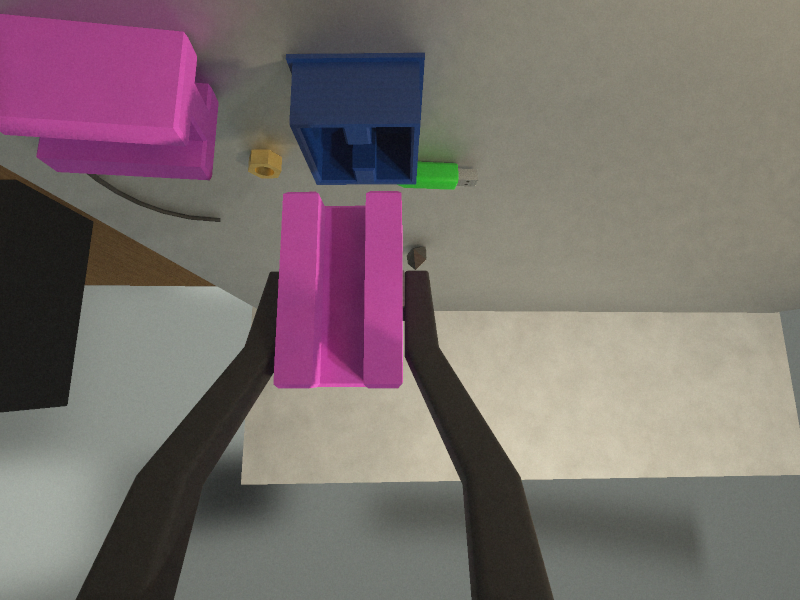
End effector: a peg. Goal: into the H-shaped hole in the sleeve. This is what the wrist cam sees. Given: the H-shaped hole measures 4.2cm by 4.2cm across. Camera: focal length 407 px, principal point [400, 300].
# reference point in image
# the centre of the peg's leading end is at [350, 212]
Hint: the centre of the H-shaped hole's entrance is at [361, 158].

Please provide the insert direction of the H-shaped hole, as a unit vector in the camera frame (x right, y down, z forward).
[0.00, -0.98, 0.18]
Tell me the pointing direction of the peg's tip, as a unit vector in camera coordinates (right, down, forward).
[0.00, -0.98, 0.18]
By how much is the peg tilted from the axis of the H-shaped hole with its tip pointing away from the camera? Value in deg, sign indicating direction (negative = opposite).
0
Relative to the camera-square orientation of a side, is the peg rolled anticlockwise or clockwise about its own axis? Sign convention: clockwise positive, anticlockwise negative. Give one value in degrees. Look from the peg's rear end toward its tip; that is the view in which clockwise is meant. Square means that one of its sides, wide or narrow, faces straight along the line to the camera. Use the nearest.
-8
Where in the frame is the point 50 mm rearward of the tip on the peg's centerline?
[347, 352]
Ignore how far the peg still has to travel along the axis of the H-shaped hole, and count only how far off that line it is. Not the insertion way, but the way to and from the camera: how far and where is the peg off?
20.4 mm too close to the camera
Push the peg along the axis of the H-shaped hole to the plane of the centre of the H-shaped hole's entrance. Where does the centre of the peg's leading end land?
[351, 129]
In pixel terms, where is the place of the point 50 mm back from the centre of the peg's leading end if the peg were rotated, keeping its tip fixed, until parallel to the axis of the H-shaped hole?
[347, 352]
